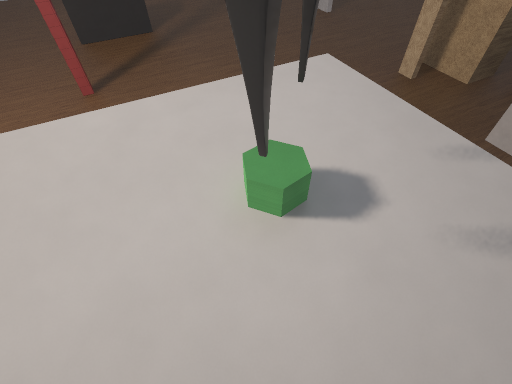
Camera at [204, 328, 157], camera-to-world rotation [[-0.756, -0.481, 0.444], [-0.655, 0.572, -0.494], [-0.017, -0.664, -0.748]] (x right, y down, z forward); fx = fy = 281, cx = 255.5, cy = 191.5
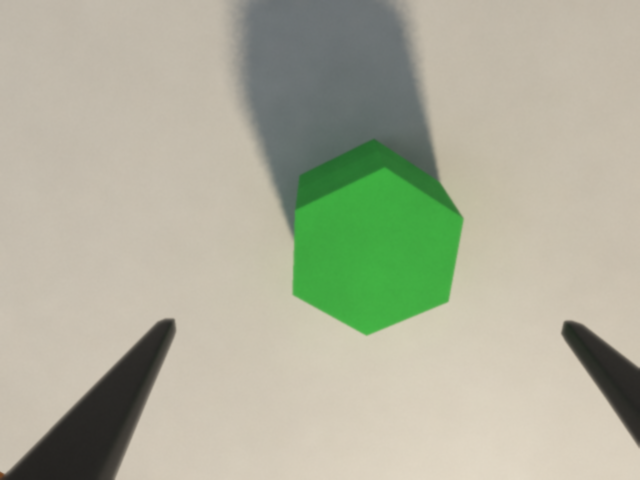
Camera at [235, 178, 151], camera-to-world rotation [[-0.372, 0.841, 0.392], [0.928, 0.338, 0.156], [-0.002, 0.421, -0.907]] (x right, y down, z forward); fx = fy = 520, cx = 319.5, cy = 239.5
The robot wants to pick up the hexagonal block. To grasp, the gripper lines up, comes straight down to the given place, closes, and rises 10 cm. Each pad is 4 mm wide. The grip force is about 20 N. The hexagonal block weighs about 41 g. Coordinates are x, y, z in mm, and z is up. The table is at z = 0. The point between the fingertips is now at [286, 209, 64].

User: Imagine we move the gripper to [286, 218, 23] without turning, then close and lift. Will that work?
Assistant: Yes

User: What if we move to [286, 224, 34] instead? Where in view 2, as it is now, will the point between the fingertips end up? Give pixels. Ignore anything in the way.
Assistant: [410, 276]

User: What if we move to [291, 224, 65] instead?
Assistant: [428, 368]

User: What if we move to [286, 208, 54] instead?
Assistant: [361, 298]

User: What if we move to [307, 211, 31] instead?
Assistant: [333, 318]

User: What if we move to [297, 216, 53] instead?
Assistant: [371, 344]

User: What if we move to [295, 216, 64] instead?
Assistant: [378, 371]

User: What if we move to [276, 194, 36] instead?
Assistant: [317, 204]
